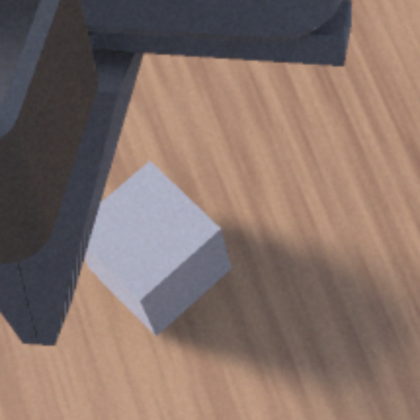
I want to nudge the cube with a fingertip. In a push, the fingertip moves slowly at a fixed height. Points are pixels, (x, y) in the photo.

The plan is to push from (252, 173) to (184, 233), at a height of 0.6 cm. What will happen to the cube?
It slides along with almost no turn.
